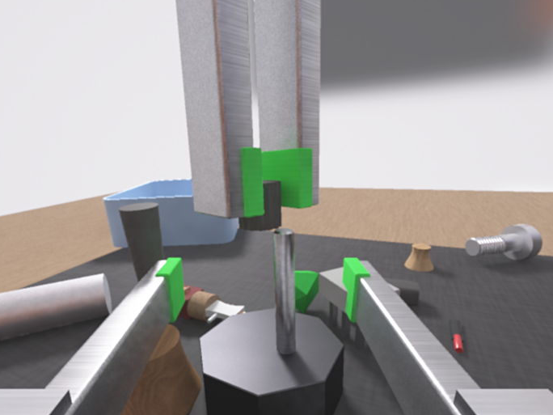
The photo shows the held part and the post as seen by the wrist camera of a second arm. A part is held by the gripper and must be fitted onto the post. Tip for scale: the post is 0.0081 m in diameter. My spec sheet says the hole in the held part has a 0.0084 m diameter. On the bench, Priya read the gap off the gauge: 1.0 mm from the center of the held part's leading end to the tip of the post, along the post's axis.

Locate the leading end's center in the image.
[260, 226]
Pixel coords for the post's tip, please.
[283, 229]
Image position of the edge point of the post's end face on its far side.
[283, 228]
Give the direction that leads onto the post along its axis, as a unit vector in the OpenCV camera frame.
[0.04, 0.97, 0.24]
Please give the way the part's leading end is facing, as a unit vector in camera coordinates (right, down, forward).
[0.04, 0.97, 0.26]
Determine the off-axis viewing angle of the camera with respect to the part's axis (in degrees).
77.4°
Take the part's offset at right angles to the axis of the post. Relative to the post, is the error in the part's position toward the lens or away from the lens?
Away from the lens
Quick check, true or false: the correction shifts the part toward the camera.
True
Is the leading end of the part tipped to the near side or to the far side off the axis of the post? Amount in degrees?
far side, 1.2°
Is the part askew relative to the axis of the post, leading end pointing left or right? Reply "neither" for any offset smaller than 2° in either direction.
neither
